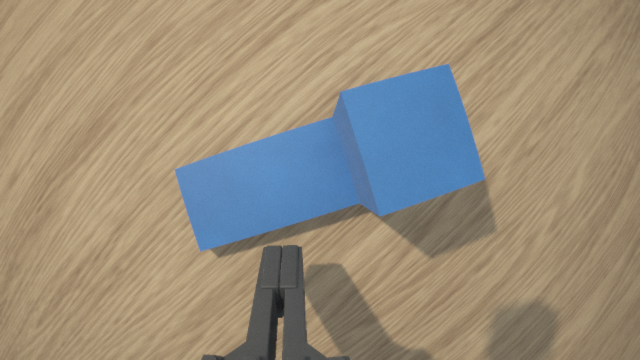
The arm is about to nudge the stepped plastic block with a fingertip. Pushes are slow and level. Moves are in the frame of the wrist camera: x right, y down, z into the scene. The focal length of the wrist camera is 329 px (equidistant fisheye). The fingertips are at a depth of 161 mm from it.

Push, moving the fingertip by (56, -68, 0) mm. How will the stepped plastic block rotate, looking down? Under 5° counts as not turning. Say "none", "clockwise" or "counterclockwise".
counterclockwise
